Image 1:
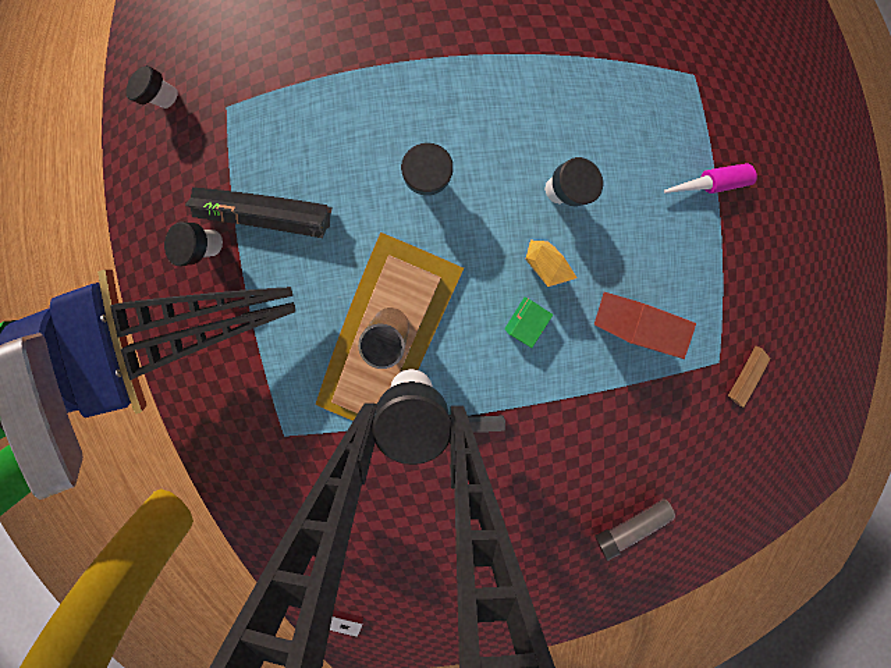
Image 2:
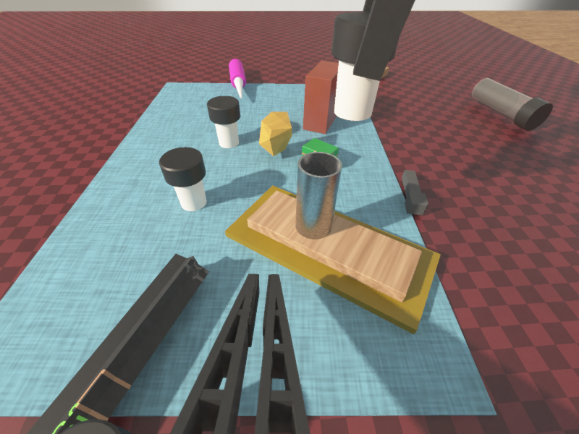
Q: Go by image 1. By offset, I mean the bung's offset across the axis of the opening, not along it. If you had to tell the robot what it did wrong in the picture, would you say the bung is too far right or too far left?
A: I'd say it's too far right.
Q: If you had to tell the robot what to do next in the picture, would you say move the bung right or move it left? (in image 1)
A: I'd say move it left.
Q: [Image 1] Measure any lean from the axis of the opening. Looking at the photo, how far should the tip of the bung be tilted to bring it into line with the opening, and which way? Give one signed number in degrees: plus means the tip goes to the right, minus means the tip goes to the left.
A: 2°
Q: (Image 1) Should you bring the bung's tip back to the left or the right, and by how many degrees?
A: The right, 2°
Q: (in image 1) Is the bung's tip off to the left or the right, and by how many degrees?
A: The left, 2°
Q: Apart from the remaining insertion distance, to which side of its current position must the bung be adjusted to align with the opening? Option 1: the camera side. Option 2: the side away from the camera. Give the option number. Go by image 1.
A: 1
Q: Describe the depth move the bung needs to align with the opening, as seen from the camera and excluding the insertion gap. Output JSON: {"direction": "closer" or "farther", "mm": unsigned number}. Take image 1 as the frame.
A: {"direction": "closer", "mm": 9}
